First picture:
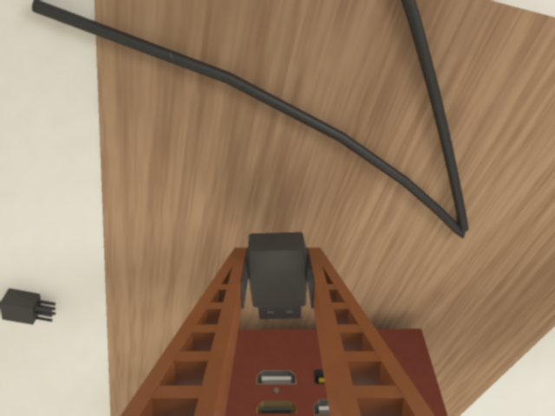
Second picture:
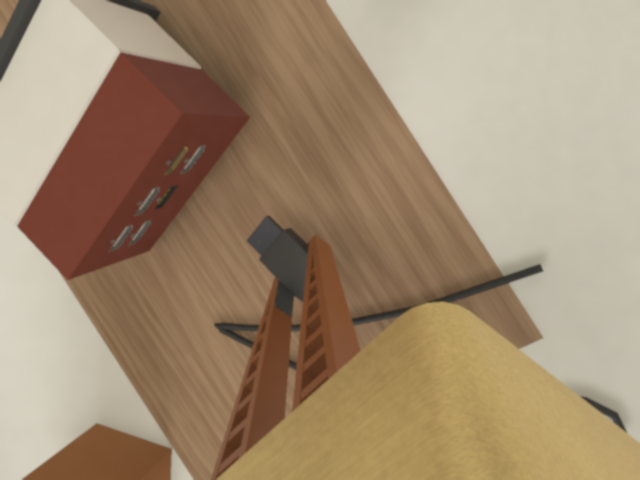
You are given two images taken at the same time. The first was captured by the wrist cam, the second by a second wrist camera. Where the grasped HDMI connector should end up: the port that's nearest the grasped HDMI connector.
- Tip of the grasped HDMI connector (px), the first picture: (280, 313)
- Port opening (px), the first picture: (276, 377)
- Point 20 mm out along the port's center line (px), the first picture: (275, 347)
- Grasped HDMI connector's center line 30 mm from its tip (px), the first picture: (276, 254)
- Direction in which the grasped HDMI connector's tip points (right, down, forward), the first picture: [0.04, 0.73, 0.68]
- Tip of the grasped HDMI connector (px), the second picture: (258, 227)
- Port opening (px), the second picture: (193, 159)
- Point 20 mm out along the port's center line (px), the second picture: (228, 193)
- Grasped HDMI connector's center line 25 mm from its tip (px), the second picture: (302, 271)
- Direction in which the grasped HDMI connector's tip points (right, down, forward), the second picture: [-0.71, -0.69, 0.15]
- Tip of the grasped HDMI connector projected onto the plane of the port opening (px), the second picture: (193, 162)
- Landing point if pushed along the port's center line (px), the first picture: (280, 373)
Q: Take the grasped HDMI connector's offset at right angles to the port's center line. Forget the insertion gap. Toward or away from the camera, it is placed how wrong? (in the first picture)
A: Too far away from the camera
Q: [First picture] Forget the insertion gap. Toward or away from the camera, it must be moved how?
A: Toward the camera
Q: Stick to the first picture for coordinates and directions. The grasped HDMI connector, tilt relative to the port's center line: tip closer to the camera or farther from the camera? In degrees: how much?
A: Farther, 3°
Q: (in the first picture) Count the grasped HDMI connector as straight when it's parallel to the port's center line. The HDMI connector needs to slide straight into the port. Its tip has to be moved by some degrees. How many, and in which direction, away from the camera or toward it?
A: 3 degrees, toward the camera.
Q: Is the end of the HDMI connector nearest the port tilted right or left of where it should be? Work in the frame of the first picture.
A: right
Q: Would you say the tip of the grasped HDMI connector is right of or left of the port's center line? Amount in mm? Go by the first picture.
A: Right, 2 mm
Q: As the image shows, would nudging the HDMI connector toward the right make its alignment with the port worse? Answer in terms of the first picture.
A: Yes
